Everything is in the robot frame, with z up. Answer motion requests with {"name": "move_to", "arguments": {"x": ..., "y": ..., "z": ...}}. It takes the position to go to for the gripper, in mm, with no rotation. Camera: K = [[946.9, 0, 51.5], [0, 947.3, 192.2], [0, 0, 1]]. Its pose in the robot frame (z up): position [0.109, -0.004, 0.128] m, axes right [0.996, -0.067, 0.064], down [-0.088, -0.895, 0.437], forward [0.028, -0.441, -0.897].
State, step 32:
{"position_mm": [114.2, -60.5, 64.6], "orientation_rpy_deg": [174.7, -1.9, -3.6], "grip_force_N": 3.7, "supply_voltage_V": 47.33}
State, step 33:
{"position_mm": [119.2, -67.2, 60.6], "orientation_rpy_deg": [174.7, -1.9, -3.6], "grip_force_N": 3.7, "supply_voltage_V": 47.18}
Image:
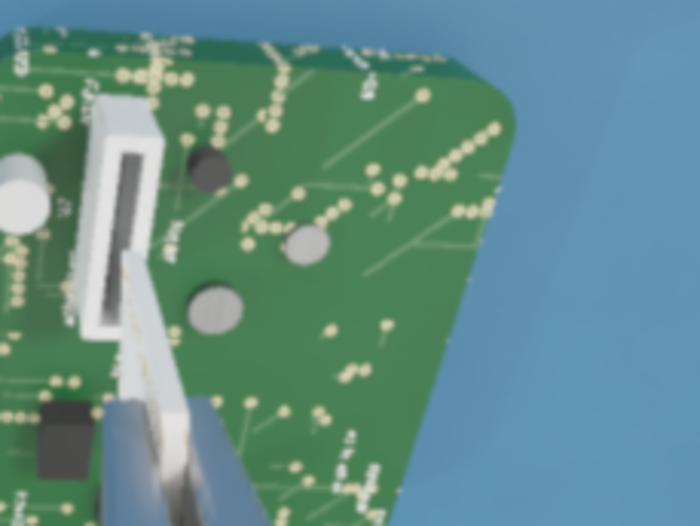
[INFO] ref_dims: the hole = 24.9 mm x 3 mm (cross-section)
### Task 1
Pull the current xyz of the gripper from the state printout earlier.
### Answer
[119.2, -67.2, 60.6]
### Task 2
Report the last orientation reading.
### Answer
[174.7, -1.9, -3.6]
